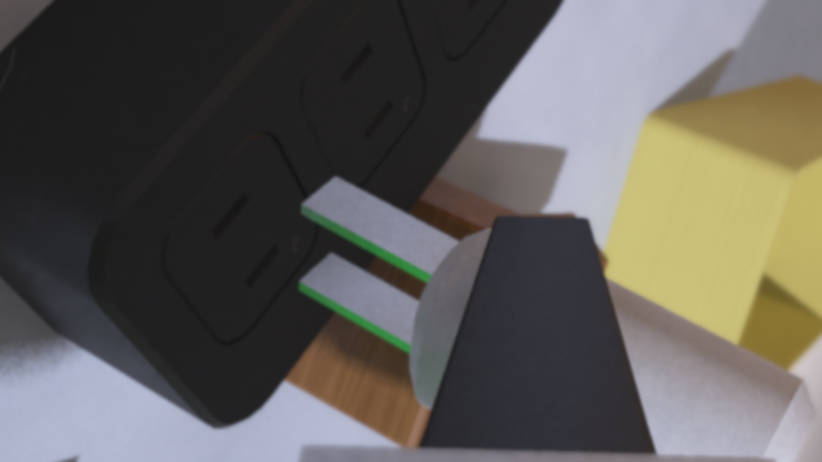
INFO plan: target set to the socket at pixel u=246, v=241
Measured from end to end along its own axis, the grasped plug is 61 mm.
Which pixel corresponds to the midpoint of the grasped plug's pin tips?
(314, 232)
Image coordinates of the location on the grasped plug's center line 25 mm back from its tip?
(490, 329)
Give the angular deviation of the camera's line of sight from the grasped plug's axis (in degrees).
65
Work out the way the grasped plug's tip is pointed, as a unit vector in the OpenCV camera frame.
[-0.85, -0.42, 0.32]
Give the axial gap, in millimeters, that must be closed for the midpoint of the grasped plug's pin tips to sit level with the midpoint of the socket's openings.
14.5 mm
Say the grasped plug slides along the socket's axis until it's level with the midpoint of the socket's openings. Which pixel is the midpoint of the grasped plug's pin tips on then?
(225, 188)
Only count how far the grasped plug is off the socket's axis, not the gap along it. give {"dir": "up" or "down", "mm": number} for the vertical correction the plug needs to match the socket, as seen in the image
{"dir": "down", "mm": 4.8}
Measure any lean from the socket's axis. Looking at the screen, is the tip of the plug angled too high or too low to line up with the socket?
Too high
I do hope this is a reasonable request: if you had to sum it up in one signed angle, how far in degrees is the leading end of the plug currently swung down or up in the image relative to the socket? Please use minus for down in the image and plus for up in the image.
+2°
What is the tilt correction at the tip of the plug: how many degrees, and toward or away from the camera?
6° away from the camera
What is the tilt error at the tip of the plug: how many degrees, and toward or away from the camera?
6° toward the camera
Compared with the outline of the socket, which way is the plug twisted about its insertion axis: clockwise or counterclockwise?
It's twisted clockwise.
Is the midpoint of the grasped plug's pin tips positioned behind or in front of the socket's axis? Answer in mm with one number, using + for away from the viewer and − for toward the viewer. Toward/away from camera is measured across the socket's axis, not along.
-9.7
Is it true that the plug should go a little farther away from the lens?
Yes
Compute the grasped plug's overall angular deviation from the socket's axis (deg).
7
